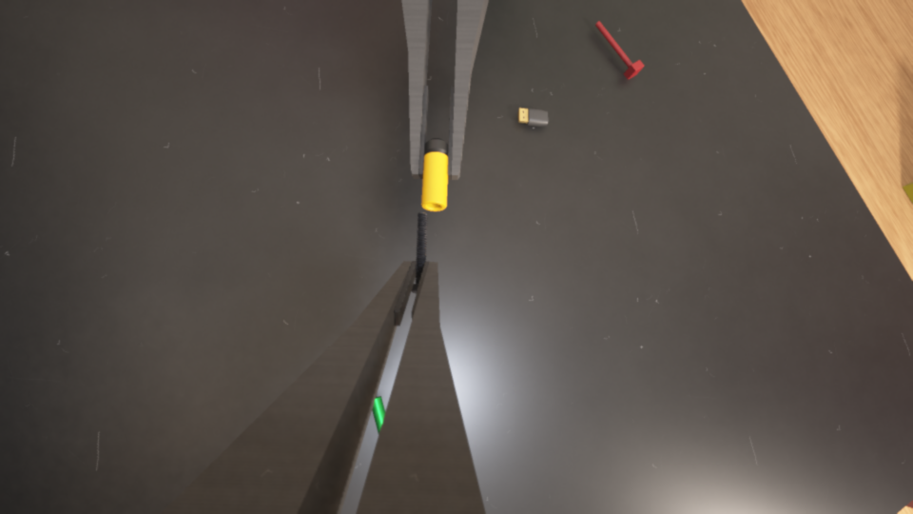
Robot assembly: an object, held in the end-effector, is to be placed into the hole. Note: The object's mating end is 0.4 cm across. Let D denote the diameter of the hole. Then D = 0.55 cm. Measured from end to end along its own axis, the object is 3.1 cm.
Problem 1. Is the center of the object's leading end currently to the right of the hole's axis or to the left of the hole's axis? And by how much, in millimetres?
4 mm left

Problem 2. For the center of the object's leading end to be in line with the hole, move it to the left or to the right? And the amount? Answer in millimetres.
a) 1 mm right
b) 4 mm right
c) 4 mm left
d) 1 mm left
b

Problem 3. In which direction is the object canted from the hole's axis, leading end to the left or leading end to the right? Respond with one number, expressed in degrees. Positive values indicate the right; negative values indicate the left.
-1

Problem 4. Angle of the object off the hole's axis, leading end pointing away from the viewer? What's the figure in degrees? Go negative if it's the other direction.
2

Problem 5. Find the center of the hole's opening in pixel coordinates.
(433, 206)

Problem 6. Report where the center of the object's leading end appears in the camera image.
(422, 213)

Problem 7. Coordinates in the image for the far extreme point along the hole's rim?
(433, 209)

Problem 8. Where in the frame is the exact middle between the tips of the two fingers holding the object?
(421, 266)

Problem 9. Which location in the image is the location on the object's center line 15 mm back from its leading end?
(421, 250)

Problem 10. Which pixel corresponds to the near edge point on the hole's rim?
(434, 204)

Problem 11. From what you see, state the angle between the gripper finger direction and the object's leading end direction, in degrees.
55

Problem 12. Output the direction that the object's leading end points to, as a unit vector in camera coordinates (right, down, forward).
[0.01, -0.97, 0.25]

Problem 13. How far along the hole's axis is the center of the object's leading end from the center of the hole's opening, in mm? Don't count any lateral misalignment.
3 mm

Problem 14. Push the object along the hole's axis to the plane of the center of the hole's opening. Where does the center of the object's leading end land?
(423, 206)

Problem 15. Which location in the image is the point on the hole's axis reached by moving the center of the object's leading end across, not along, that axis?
(433, 214)
